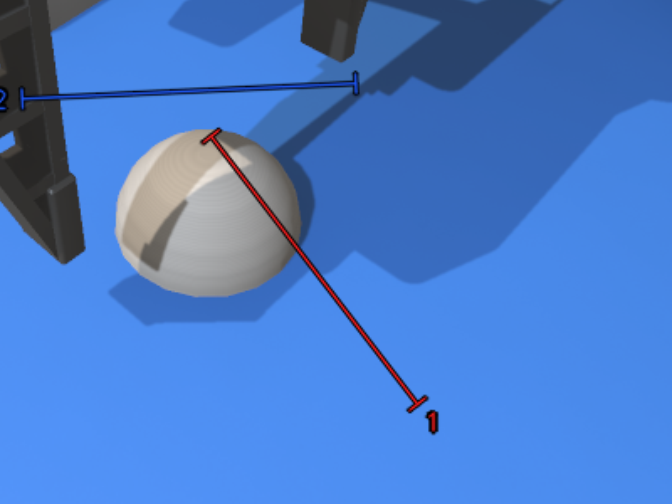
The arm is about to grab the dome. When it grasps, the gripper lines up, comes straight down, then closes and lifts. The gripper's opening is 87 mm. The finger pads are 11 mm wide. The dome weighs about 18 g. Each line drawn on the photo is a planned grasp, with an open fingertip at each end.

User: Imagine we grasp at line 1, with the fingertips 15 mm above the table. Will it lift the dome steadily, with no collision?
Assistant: No.
